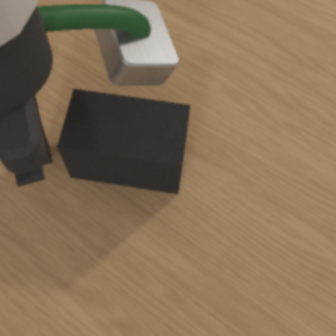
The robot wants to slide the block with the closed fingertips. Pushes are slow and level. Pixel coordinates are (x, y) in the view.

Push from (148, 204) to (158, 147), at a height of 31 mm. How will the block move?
It slides, and turns counterclockwise by about 35° (seen from above).
